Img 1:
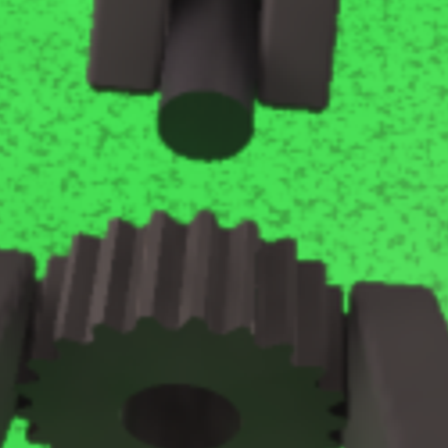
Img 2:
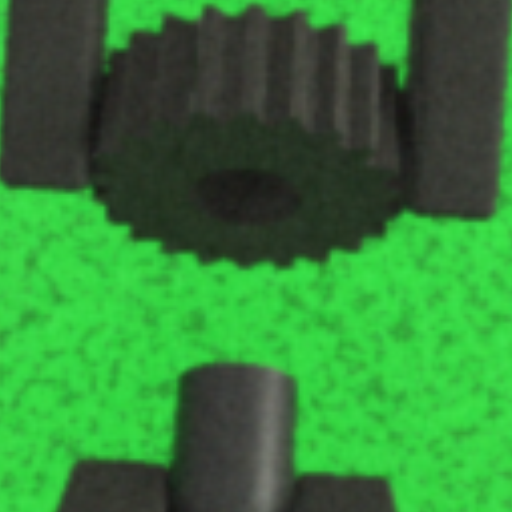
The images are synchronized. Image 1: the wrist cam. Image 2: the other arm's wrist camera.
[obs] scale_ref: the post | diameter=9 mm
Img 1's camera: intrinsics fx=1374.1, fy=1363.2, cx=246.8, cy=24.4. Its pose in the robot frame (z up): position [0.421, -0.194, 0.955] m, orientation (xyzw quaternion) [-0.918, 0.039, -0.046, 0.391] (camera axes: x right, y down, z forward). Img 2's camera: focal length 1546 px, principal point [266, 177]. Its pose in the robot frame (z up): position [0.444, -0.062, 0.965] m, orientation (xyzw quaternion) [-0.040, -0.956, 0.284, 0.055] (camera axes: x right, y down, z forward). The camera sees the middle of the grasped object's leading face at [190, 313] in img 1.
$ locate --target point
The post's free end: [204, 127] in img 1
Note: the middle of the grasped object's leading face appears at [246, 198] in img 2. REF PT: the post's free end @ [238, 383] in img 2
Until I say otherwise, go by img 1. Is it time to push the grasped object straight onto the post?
No. Swing the grasped object's tail end 2° toward the camera, pivoting on its leading end. Move the grasped object 4.6 mm toward the camera. Then slide it straight on.
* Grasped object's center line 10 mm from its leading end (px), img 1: [180, 417]
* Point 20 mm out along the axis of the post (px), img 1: [188, 296]
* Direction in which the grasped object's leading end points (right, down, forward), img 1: [0.05, -0.65, 0.76]
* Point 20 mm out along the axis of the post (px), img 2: [253, 148]
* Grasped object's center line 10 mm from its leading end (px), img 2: [253, 96]
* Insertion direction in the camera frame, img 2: [-0.05, 0.88, -0.47]
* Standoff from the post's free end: 17.9 mm
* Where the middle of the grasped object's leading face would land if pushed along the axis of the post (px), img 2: [232, 404]
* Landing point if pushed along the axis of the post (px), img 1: [204, 163]
